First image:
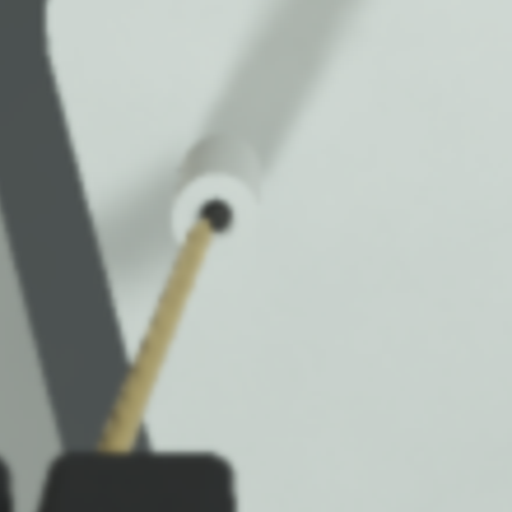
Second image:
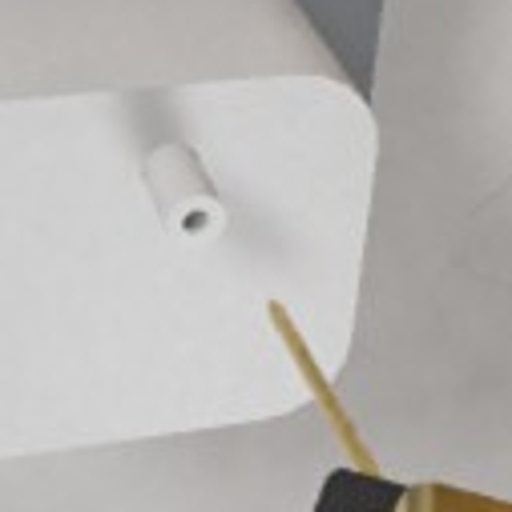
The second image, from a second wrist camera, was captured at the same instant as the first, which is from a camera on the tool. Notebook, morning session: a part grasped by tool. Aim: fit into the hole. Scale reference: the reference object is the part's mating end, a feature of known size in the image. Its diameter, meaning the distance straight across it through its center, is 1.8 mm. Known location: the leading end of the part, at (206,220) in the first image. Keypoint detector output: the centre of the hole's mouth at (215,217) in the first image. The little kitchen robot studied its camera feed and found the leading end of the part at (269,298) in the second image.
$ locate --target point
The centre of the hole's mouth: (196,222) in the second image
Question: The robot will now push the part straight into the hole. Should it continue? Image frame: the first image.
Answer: Not yet. Tilt the part's tail end 6 degrees right and 5 degrees toward the camera, pivoting on its tip. Shift the part 0.7 mm right and 4.0 mm away from the camera. Then push it straight in.
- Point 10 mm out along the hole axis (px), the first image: (209,262)
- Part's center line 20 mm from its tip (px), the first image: (154,347)
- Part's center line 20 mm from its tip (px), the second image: (330,405)
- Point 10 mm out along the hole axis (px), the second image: (222,276)
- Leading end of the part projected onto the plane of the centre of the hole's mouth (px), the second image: (231,225)
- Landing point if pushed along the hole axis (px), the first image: (213,164)
